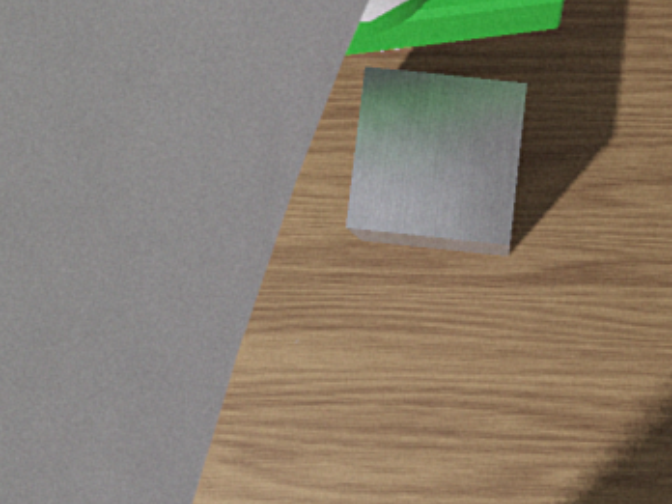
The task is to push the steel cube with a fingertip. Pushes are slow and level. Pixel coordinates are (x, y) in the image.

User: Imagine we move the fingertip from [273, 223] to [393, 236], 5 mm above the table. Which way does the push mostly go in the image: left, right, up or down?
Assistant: right

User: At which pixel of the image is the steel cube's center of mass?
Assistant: [440, 165]

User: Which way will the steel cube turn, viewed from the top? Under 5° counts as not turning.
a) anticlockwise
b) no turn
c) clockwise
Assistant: a
